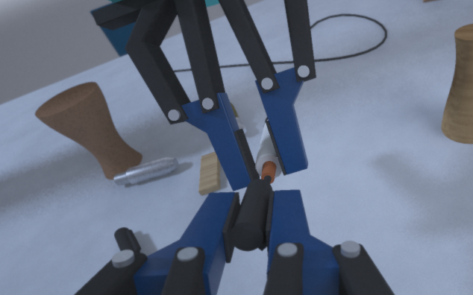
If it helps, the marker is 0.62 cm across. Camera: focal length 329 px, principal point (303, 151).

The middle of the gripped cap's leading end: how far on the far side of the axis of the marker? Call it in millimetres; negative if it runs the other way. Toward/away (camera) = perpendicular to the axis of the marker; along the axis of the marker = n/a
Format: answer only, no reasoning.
0
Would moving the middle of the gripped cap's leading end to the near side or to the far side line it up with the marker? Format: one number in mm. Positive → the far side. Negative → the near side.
0
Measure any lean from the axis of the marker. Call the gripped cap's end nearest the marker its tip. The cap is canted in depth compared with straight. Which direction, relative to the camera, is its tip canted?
Away from the camera
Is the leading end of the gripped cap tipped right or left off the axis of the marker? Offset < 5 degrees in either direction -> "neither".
neither
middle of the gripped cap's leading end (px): (259, 190)
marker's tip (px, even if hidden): (266, 187)
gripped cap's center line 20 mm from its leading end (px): (252, 217)
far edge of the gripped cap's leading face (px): (257, 201)
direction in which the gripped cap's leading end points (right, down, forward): [0.00, -0.32, 0.95]
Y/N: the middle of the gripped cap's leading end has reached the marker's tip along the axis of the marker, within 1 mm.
no
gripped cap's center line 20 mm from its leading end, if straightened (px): (254, 221)
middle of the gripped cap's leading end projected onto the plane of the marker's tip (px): (260, 185)
